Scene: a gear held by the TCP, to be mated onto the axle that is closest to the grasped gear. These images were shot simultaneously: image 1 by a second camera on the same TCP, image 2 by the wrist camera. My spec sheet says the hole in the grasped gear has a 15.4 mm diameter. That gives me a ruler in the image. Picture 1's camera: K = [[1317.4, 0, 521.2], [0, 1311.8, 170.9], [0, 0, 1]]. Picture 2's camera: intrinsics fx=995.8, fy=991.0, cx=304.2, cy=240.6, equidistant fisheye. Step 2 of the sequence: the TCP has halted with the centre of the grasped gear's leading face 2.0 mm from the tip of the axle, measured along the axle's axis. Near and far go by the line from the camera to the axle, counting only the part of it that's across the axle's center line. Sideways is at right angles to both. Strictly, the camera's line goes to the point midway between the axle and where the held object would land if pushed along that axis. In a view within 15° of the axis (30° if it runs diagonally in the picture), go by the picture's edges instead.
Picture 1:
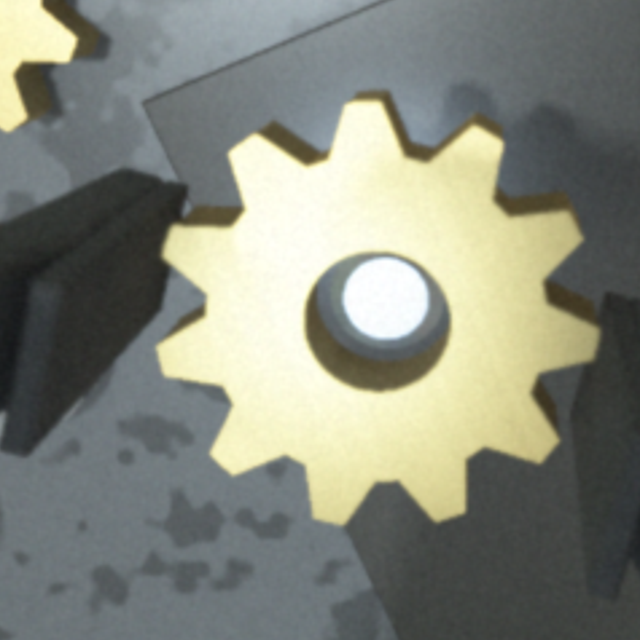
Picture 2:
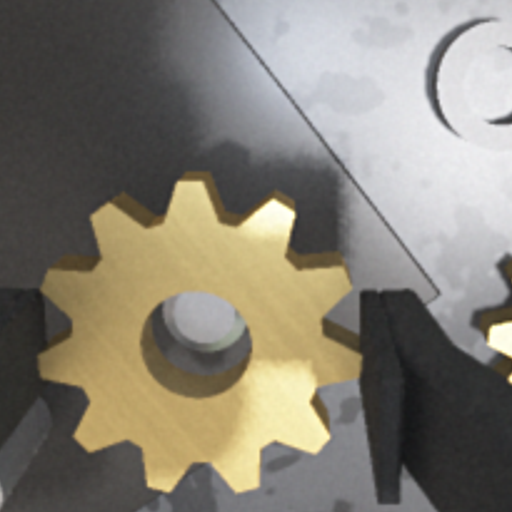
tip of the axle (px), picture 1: (386, 299)
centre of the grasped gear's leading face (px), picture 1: (386, 294)
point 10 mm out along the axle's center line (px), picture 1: (376, 326)
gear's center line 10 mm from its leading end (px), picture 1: (377, 321)
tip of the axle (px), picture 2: (204, 314)
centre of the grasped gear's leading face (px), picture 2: (203, 325)
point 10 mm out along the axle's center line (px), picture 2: (197, 333)
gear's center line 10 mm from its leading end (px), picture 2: (195, 345)
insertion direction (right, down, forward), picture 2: [0.00, -0.19, 0.98]
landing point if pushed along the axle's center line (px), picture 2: (204, 321)
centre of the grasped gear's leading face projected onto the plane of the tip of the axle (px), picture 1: (388, 289)
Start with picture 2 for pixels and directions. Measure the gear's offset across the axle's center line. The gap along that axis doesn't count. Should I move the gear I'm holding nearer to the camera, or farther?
I should move it nearer.
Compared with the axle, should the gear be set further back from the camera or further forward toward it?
Further forward
